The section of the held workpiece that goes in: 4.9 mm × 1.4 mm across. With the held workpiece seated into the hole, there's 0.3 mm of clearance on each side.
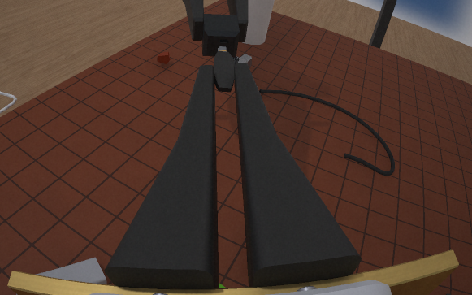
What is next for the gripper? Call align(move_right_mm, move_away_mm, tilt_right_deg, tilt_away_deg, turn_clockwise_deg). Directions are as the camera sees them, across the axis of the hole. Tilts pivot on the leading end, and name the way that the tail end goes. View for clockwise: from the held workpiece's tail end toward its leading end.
align(1.2, 0.2, 1, 6, -1)
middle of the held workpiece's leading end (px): (222, 47)
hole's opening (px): (224, 41)
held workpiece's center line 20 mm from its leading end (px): (223, 67)
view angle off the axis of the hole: 35°
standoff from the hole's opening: 6 mm
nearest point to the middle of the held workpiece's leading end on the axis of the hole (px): (224, 47)
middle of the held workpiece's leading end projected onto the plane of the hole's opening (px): (221, 40)
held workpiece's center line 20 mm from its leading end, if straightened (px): (224, 70)
